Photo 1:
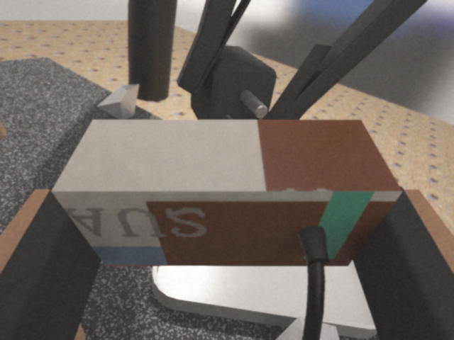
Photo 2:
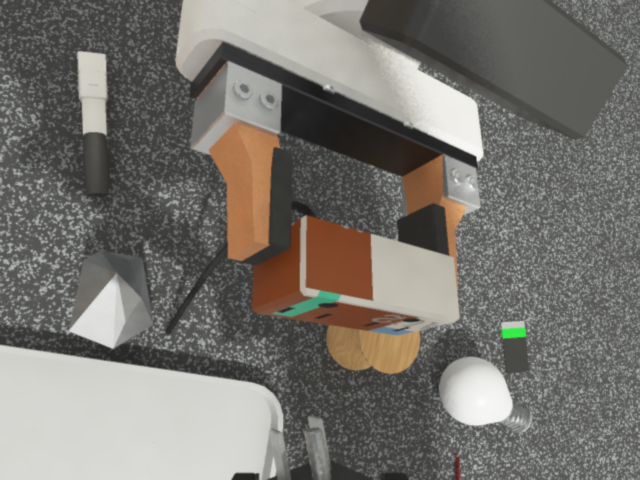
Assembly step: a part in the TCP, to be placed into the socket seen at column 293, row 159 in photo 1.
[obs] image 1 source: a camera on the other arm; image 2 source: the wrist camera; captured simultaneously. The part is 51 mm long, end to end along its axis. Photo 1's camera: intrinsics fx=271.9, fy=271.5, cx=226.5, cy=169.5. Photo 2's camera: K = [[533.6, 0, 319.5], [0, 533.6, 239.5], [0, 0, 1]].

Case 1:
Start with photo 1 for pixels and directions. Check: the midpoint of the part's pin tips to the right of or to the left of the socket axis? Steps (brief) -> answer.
Tip at (258, 127), socket at (293, 159)
Gap along the axis ≈ 29.8 mm
Pushed straight in, it lands at (267, 192)
Its miss has a component of 31.3 px left
Scale that way ≈ 3.85 px/mm
Offset = 31.3 / 3.85 = 8.1 mm
So: Left
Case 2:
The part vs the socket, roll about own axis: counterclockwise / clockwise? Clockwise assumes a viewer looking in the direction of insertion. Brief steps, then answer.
Across its tip, its midline runs from (254, 147) to (263, 105)
Matched to the socket, that would run from (257, 146) to (259, 106)
So it's rolled about 9° counterclockwise
So: Counterclockwise
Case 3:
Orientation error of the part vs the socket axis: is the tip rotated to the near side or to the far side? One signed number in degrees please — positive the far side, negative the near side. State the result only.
-3
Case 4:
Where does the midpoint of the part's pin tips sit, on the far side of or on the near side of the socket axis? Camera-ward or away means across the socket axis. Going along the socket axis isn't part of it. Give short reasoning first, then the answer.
Photo 1: tip at (258, 127), socket at (293, 159)
Photo 2: tip at (303, 426), socket at (315, 309)
Let g be the gap along the axis, d the offset away from photo 1's camera, and s the offset to the right in photo 1
s ≈ -8.1 mm
In photo 1 it looks 13.8 mm out along the axis: 0.71 g - 0.7 d - 0.06 s = 13.8
In photo 2 it looks 32.2 mm out along the axis: 0.97 g + 0.16 d - 0.18 s = 32.2
Solving: g = 29.8 mm, d = 11.2 mm
So: Far side
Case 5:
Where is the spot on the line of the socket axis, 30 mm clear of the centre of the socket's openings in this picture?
(277, 95)
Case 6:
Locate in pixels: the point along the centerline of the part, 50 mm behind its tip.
(217, 80)
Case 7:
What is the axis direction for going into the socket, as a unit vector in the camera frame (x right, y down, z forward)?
[0.00, 0.72, -0.70]
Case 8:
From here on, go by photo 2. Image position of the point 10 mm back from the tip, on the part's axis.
(310, 462)
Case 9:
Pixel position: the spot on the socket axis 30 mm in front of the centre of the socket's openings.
(315, 424)
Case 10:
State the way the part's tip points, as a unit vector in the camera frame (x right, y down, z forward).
[-0.19, -0.98, 0.07]
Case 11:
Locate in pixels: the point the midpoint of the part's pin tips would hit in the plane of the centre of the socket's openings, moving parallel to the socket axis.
(304, 320)
